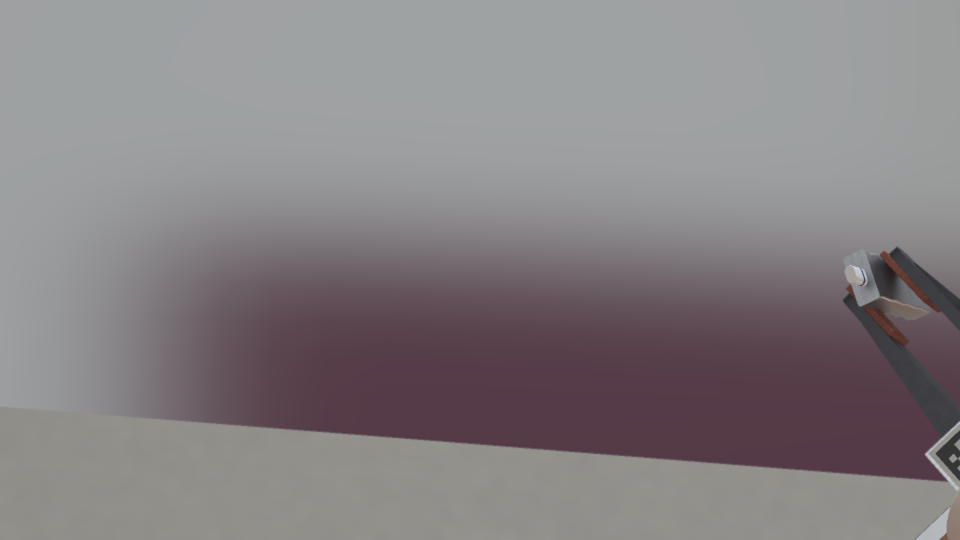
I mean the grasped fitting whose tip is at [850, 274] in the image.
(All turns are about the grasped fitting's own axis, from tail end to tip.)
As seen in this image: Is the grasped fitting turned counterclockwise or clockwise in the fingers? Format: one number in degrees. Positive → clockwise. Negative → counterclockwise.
24
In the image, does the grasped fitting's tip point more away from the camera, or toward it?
Toward
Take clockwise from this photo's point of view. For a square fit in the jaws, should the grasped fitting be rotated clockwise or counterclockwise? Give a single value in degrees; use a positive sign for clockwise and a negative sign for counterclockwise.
-24
